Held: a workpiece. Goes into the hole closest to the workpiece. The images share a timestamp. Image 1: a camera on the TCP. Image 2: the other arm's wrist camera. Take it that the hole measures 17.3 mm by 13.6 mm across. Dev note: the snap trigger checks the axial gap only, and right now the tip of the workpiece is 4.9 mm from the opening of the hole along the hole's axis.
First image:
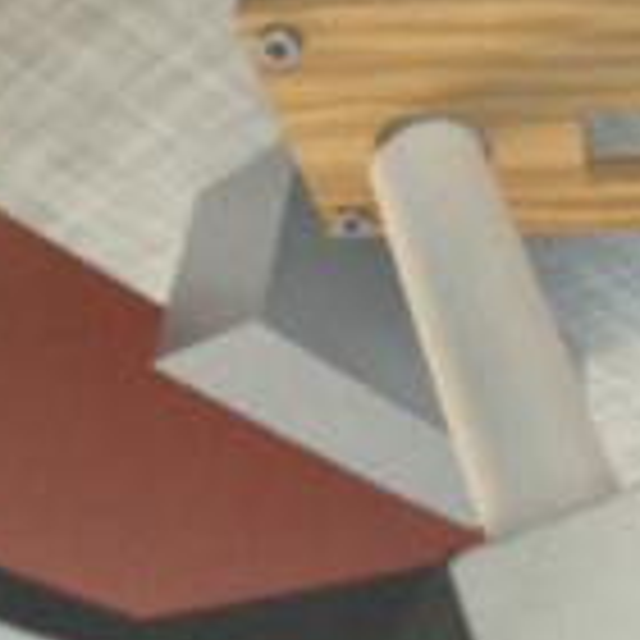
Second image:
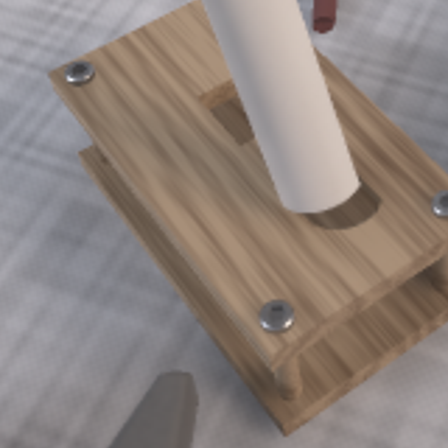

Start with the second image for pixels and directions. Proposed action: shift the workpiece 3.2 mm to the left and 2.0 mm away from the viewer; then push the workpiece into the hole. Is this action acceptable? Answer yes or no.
No. That move goes the wrong way. Tilt the workpiece's tail end 12° to the right and 18° toward the viewer, pivoting on its tip. Twist it 5° clockwise, as seen from its tail end. Shift the workpiece 3.2 mm to the right and 2.0 mm away from the viewer. Then push it straight in.
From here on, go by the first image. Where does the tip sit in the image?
(426, 164)
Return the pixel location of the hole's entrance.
(435, 154)
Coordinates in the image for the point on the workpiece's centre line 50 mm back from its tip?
(532, 455)
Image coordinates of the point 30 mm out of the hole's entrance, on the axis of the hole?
(411, 325)
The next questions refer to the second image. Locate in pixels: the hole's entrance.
(337, 191)
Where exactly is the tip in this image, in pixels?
(320, 186)
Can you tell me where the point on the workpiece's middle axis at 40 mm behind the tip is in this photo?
(256, 11)
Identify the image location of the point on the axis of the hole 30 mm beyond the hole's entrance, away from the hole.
(329, 92)
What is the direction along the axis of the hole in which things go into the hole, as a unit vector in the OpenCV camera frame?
[0.01, 0.66, 0.75]
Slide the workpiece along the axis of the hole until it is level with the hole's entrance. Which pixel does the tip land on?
(322, 200)
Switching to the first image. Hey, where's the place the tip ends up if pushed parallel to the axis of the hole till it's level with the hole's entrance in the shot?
(430, 138)
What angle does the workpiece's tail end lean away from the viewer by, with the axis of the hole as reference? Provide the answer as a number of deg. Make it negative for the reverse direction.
-8
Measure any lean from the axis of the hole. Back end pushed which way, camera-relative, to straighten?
Away from the camera.
